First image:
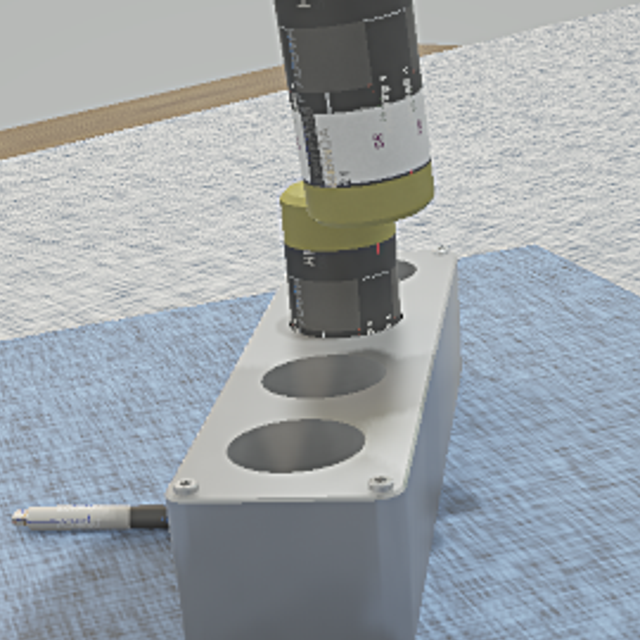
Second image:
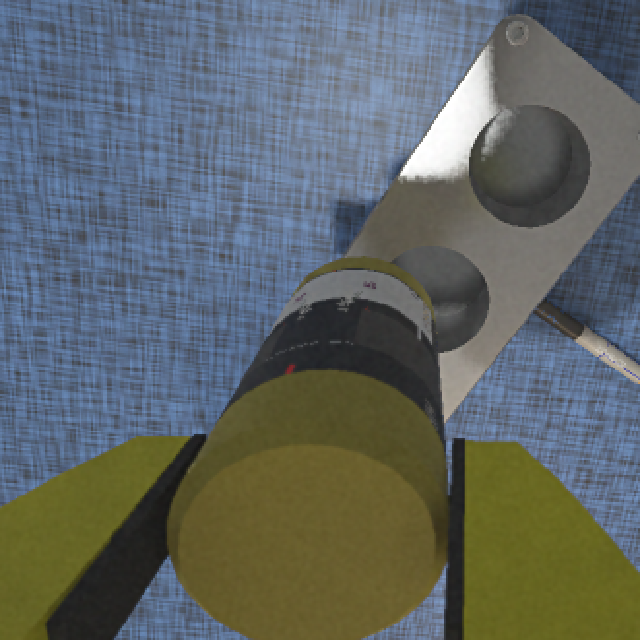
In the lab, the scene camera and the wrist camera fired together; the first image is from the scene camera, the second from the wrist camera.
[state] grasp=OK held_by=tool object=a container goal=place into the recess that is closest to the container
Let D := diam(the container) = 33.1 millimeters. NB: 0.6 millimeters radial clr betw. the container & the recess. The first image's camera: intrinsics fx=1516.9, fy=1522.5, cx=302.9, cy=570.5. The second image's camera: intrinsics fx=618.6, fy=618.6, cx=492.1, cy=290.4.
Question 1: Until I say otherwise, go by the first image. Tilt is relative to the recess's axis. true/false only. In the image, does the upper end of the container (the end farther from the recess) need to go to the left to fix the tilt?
false
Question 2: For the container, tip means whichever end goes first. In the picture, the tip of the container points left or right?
right
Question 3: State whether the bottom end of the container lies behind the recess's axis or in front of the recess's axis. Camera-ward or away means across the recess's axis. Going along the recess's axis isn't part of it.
in front
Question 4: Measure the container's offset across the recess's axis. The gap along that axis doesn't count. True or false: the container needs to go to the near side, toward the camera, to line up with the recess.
False
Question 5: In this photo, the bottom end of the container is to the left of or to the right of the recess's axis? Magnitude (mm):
right, 16 mm
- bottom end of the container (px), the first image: (372, 210)
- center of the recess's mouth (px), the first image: (323, 375)
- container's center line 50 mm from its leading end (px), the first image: (344, 6)
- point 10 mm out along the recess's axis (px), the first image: (320, 340)
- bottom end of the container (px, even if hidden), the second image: (362, 324)
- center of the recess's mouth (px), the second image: (432, 301)
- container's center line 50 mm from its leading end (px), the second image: (334, 447)
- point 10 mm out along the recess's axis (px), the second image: (430, 312)
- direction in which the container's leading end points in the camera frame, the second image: [-0.11, -0.32, 0.94]
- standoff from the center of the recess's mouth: 45 mm
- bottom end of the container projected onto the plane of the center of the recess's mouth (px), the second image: (387, 268)
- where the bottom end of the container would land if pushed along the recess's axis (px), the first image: (383, 375)
